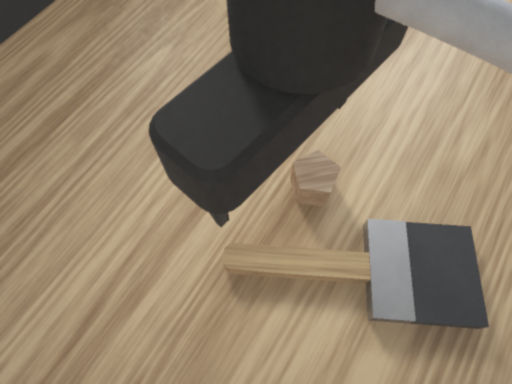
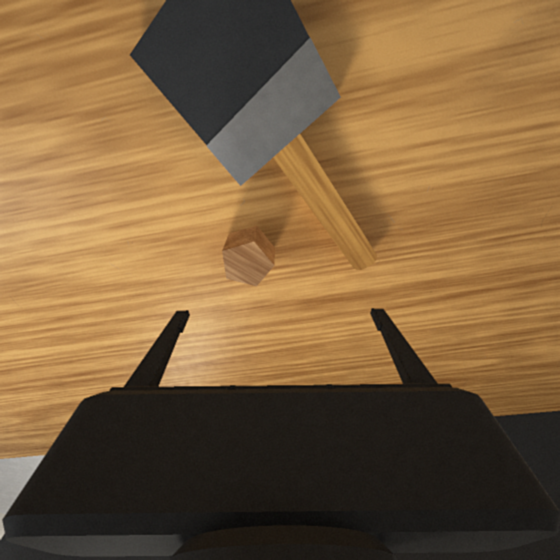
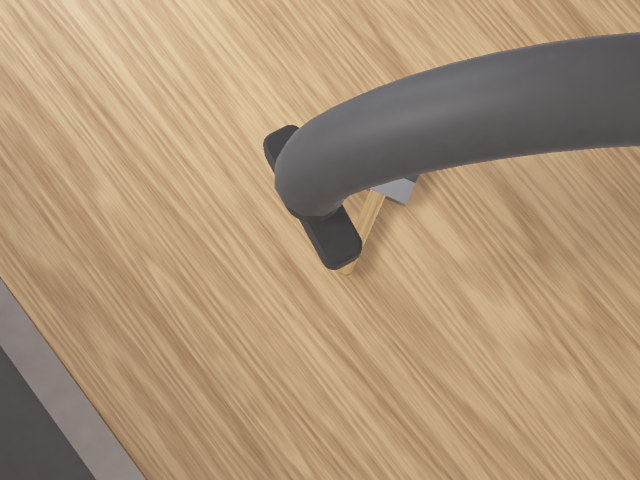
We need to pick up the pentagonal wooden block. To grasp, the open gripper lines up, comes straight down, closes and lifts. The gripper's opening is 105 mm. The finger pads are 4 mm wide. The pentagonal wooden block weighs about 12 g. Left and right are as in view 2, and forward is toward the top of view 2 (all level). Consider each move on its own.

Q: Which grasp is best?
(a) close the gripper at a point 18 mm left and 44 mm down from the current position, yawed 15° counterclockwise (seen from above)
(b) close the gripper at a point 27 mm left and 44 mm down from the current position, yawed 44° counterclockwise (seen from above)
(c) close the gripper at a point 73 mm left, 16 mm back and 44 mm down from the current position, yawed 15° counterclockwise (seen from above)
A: (b)

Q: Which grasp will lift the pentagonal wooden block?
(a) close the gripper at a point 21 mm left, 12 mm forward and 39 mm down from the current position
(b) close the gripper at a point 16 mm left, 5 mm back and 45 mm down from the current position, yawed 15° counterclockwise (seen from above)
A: (a)

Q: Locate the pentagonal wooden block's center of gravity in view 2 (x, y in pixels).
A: (248, 255)

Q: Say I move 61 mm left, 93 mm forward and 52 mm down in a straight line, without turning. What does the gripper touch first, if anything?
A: The paintbrush

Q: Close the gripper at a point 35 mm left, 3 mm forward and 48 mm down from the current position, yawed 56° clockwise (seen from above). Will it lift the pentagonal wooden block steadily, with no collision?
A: No.

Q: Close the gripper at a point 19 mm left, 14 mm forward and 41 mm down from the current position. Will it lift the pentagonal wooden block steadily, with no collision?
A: Yes
